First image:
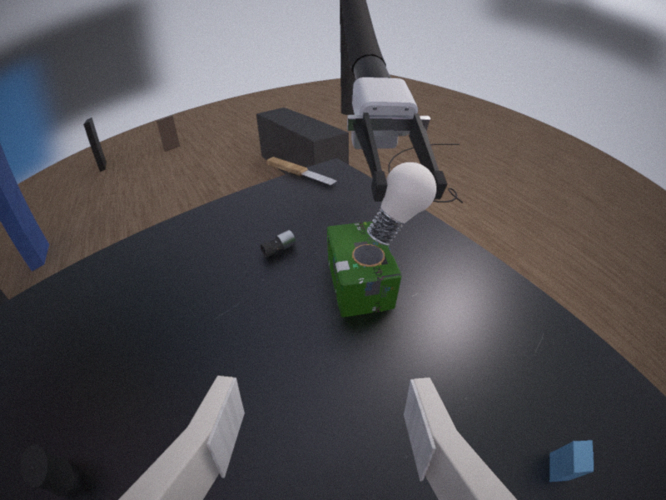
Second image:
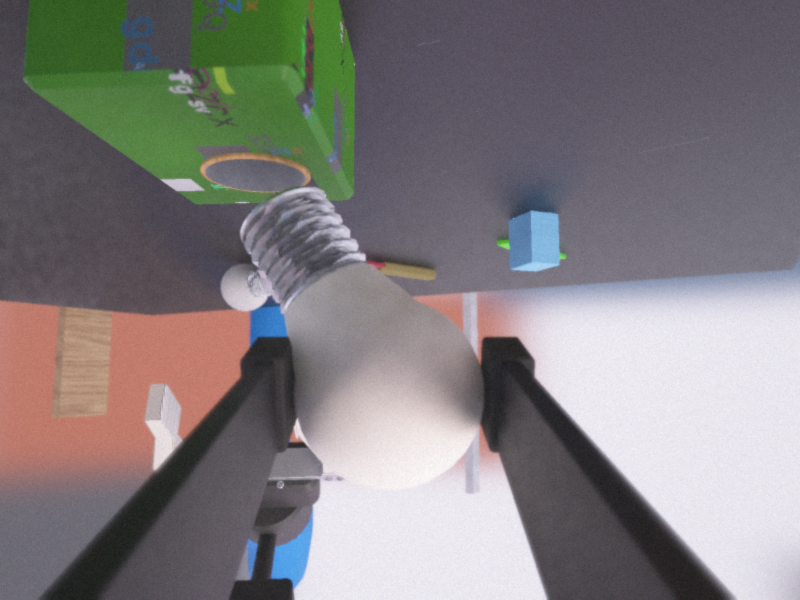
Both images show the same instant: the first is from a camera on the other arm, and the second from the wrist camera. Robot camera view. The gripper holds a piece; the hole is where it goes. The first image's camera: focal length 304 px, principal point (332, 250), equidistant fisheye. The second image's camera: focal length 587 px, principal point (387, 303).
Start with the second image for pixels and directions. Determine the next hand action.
Swing the piece's rear end 28° to the left and 19° further from the camera, pivoting on its leading end. Shift the piece 7 mm to the left and 9 mm further from the camera. Then push it straight in.
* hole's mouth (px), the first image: (368, 254)
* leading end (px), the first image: (377, 237)
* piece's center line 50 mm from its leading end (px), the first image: (407, 192)
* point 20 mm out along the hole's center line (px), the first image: (369, 237)
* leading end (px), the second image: (282, 216)
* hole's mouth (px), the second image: (256, 176)
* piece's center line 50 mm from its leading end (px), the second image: (379, 375)
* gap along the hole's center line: 13 mm
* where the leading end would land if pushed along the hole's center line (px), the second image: (283, 167)
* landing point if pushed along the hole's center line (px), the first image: (376, 248)
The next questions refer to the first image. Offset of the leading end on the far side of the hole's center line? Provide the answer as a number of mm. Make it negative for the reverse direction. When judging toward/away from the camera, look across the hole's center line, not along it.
9
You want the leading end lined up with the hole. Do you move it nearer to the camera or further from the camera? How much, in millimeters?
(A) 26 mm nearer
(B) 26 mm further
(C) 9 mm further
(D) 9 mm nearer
D
